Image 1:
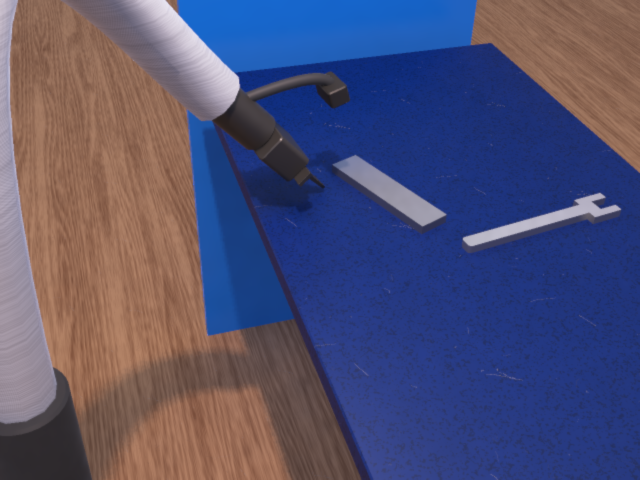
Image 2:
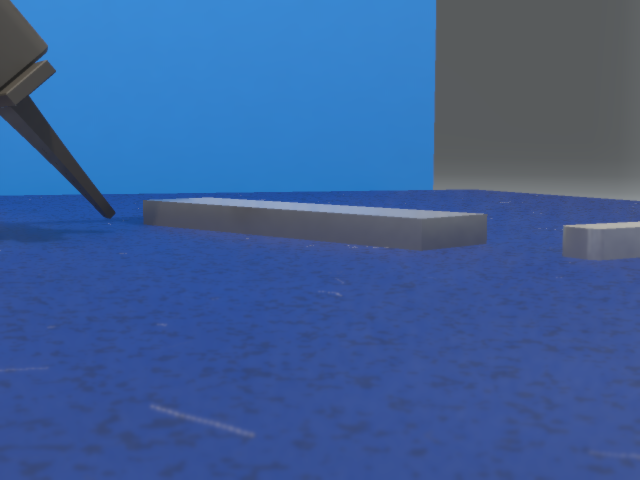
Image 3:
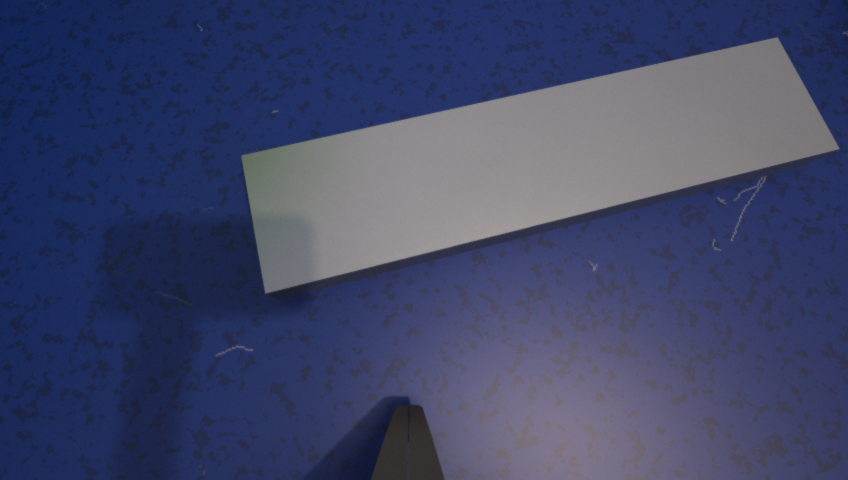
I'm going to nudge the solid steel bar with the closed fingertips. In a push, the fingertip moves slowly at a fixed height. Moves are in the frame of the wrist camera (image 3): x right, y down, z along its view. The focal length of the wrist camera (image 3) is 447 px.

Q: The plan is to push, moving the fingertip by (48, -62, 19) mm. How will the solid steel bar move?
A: It slides along with almost no turn.
